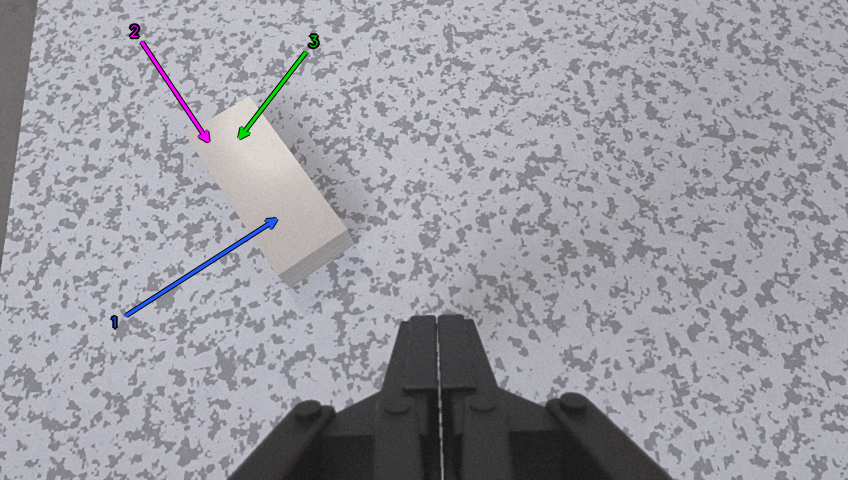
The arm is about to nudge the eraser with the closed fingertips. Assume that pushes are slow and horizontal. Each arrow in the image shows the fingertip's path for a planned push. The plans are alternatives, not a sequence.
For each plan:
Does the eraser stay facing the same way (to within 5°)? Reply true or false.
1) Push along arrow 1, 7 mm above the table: false
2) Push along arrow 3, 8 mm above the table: false
